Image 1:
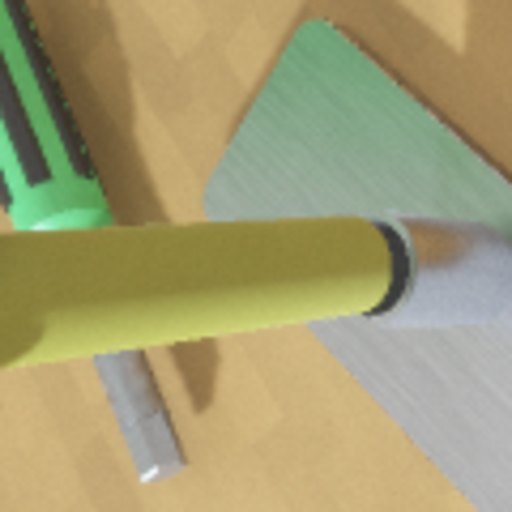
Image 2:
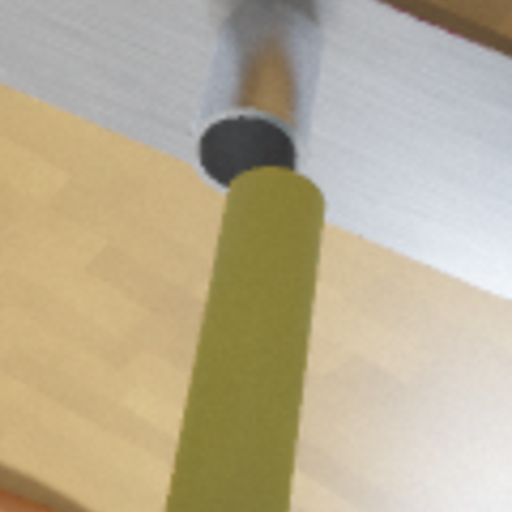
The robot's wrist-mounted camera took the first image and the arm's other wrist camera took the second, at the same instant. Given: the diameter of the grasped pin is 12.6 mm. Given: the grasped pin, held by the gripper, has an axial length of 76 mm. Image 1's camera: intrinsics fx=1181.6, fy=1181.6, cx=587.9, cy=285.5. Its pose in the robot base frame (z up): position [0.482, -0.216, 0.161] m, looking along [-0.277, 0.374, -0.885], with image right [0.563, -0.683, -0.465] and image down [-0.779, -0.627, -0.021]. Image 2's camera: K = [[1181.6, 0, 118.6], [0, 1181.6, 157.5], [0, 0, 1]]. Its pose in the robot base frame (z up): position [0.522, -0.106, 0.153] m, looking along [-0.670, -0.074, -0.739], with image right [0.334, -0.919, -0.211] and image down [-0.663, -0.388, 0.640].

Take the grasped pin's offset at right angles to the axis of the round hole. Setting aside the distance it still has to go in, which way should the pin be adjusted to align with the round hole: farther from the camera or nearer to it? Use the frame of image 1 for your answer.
Farther
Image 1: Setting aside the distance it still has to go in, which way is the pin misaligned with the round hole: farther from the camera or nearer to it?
Nearer
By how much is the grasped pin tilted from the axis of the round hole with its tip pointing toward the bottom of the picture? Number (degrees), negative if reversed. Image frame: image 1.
-6.1
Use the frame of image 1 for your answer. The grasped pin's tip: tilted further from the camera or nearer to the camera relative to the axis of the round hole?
Nearer
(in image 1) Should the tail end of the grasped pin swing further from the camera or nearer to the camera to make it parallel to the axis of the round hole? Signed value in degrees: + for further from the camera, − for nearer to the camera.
-1.6
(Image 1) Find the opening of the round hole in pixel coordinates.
[369, 267]
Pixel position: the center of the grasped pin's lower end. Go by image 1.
[357, 263]
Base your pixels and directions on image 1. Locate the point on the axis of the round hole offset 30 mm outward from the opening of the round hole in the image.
[204, 258]
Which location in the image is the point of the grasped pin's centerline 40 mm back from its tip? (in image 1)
[90, 291]
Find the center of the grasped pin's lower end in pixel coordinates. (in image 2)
[276, 195]
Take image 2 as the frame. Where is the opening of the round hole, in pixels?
[247, 155]
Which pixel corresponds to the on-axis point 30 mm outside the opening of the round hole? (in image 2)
[213, 321]
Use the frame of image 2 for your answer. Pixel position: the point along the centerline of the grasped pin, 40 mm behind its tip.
[231, 477]
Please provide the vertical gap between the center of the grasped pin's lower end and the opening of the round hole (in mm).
9 mm
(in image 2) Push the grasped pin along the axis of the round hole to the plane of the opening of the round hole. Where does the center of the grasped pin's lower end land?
[284, 150]
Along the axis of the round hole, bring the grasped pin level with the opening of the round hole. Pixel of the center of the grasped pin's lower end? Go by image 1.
[400, 266]
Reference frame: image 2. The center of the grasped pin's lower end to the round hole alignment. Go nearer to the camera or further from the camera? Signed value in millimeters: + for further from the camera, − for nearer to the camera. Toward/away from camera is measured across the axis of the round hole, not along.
2
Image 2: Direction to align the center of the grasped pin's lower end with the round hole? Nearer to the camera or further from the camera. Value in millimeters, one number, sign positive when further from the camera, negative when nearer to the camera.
2
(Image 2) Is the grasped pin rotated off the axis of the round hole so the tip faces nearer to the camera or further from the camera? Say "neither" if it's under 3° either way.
Nearer
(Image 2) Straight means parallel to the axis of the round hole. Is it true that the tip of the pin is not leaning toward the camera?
No
